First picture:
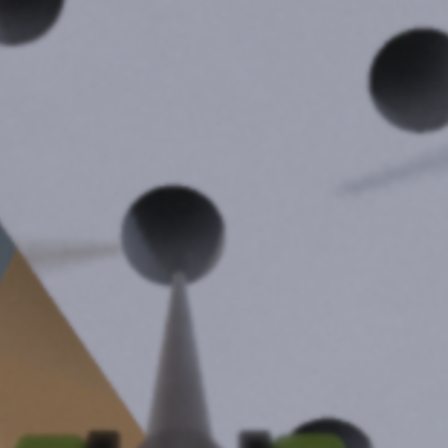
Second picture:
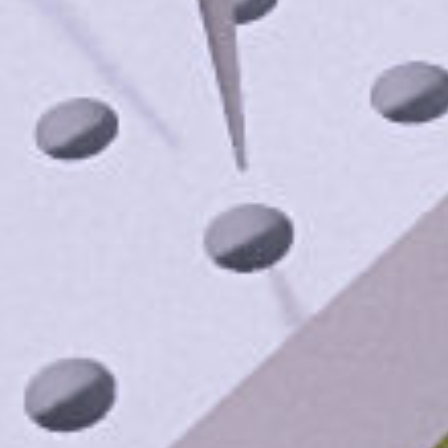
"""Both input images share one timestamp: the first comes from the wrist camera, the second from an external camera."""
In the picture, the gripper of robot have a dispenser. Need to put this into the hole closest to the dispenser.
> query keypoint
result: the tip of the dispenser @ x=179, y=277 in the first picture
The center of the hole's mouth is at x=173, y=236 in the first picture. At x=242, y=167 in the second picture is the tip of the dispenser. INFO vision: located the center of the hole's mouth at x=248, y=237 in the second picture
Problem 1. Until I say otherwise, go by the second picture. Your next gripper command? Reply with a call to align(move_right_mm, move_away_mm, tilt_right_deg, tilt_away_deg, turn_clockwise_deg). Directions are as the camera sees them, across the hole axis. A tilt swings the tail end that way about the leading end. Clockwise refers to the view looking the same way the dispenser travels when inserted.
align(-0.7, -0.7, 0, 0, 0)

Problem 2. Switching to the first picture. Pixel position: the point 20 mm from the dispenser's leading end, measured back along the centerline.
x=179, y=350

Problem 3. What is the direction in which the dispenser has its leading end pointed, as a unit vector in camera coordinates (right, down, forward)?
[0.00, -0.19, 0.98]

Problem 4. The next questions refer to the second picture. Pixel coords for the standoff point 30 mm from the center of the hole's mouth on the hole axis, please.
x=219, y=57

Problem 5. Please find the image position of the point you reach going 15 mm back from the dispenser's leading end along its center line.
x=227, y=75

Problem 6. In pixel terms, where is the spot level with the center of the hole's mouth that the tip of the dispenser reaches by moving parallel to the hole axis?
x=253, y=232

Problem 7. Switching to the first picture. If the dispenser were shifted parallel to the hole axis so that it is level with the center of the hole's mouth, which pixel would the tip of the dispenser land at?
x=179, y=242

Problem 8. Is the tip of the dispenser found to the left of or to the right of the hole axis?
Right
